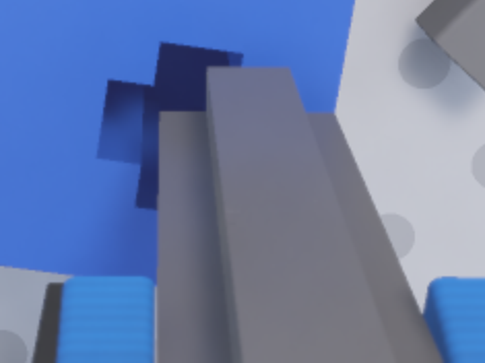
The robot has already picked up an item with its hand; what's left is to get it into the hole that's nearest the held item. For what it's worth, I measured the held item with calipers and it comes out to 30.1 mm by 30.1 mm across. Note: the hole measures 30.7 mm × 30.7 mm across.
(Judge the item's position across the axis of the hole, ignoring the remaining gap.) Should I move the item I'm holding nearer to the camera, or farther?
I should move it nearer.
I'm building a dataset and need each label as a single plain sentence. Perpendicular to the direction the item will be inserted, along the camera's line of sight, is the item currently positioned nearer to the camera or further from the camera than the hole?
It is positioned further from the camera.
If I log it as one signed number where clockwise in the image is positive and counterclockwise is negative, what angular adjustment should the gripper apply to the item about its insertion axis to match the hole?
8°
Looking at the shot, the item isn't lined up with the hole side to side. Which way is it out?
Right
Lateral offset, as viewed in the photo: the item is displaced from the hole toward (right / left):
Right
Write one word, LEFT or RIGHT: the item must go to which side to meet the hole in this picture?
LEFT
